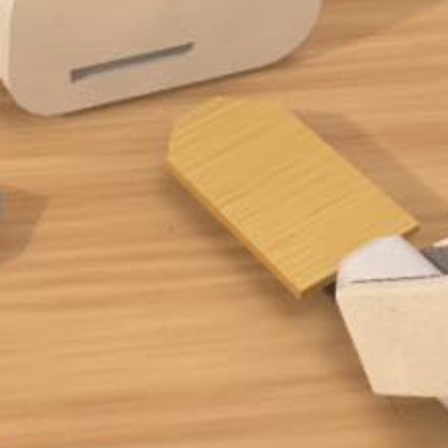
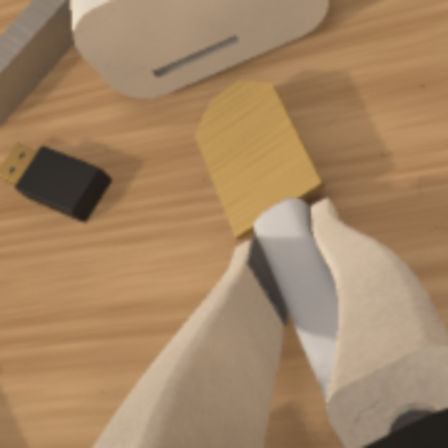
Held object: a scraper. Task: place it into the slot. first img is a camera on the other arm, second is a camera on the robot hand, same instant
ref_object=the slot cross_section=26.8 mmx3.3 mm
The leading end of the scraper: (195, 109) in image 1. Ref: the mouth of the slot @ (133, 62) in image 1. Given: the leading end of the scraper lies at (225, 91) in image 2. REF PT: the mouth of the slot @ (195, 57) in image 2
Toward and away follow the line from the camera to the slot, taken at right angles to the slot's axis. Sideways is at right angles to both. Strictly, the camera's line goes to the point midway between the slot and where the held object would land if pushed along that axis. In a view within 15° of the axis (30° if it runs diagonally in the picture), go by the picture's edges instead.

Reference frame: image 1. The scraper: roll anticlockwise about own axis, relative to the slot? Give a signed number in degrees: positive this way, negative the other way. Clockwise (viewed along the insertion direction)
6.4
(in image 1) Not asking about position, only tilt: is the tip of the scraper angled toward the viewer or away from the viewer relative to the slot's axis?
Toward
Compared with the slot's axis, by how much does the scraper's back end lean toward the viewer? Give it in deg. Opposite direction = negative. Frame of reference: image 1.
-6.5
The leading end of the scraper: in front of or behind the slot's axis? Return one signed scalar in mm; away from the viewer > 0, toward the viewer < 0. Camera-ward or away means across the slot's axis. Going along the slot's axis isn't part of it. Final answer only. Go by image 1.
5
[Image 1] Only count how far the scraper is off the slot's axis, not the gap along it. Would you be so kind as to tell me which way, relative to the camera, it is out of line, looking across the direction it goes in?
Away from the camera
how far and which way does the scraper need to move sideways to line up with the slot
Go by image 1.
4 mm left
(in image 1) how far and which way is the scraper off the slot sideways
4 mm right
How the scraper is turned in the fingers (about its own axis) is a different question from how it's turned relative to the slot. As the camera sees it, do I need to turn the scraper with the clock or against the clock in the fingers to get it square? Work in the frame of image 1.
with
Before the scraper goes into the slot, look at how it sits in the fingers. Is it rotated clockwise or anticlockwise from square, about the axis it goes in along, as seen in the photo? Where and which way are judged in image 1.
It's rotated anticlockwise from square.
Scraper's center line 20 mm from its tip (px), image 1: (265, 173)
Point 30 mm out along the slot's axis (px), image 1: (208, 160)
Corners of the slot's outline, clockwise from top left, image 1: (70, 70), (195, 41), (193, 55), (69, 83)
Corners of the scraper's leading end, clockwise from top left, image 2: (210, 99), (238, 80), (240, 82), (212, 101)
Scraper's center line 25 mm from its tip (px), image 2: (255, 156)
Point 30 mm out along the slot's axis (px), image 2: (210, 138)
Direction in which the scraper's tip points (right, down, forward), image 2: [-0.35, -0.79, 0.50]
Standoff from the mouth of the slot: 14 mm
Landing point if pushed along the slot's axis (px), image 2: (218, 53)
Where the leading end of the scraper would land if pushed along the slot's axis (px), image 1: (160, 64)
